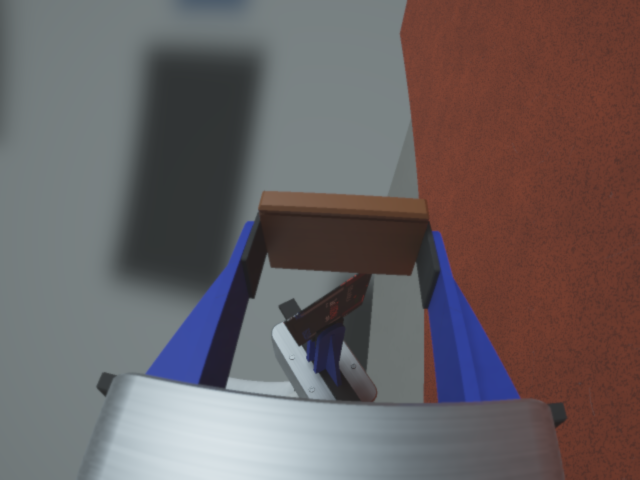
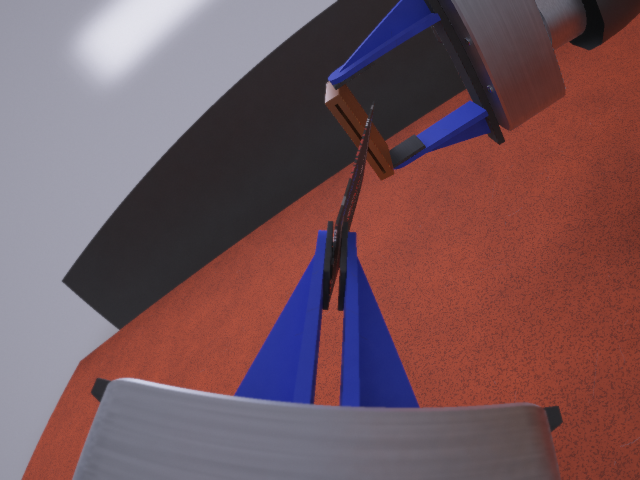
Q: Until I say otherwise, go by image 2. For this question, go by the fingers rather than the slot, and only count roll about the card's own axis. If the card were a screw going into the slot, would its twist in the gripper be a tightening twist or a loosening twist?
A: It would be a tightening twist of 2 degrees.
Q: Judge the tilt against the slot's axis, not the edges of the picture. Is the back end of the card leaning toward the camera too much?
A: No
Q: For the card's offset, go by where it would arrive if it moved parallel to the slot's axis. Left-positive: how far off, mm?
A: -3.0 mm
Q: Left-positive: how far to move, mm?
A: 3.0 mm
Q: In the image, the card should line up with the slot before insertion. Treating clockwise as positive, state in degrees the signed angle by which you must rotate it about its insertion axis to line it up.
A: -39°
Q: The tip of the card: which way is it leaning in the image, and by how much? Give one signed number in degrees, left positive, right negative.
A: -14°
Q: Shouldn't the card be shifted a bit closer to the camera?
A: No
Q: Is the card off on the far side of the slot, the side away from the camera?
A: No
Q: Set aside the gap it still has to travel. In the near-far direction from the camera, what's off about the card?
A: It's too near the camera.
